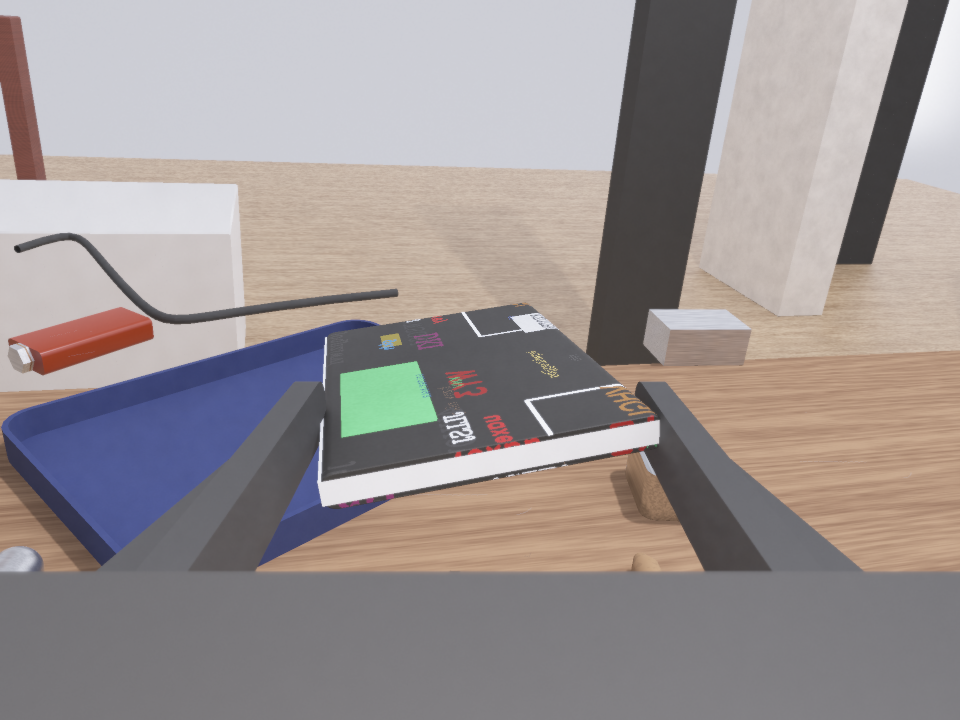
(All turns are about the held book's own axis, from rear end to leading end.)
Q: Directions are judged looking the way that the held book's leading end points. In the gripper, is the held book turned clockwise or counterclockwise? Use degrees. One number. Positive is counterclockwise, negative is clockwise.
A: 7
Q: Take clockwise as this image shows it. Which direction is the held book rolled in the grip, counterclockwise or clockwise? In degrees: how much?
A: counterclockwise, 7 deg
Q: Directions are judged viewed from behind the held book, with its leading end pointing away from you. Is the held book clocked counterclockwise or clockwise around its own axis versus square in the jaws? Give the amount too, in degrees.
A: counterclockwise, 7 deg
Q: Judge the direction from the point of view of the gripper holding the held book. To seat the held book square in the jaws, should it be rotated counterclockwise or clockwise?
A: clockwise
